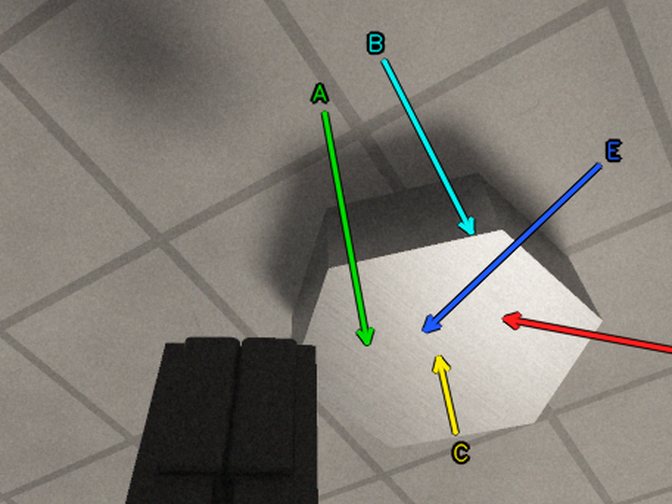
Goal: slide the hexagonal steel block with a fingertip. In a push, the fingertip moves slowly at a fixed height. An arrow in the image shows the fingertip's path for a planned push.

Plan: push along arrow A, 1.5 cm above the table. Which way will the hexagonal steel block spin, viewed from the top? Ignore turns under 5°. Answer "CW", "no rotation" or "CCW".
CCW
